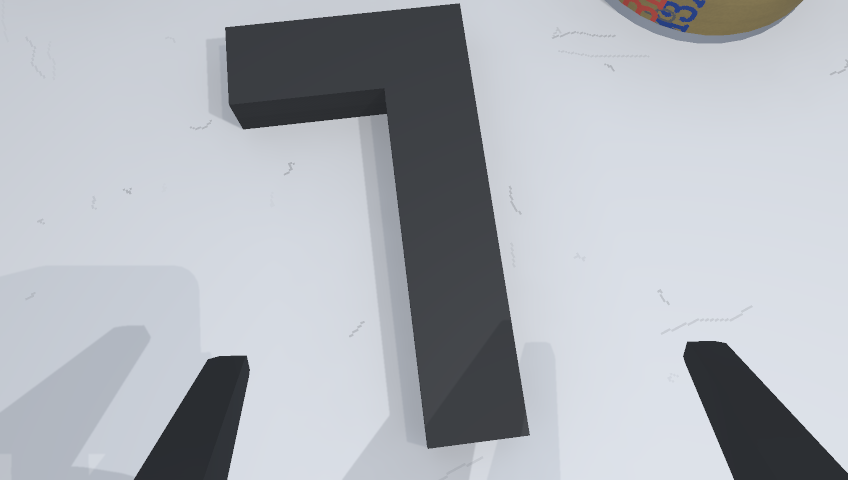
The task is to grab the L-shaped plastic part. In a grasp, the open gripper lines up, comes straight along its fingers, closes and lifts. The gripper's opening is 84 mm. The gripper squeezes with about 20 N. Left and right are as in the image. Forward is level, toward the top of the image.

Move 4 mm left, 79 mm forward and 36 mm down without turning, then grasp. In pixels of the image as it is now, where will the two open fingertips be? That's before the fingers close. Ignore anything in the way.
(285, 85) and (587, 78)

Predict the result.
The fingers miss it, and close on air.

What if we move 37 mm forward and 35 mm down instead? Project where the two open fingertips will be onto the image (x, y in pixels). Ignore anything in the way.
(292, 229) and (617, 220)

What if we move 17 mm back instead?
(241, 456) and (695, 441)

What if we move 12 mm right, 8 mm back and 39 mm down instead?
(333, 409) and (674, 398)

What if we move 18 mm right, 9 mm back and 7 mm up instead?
(335, 412) and (805, 397)

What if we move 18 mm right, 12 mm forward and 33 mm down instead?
(359, 327) and (700, 317)
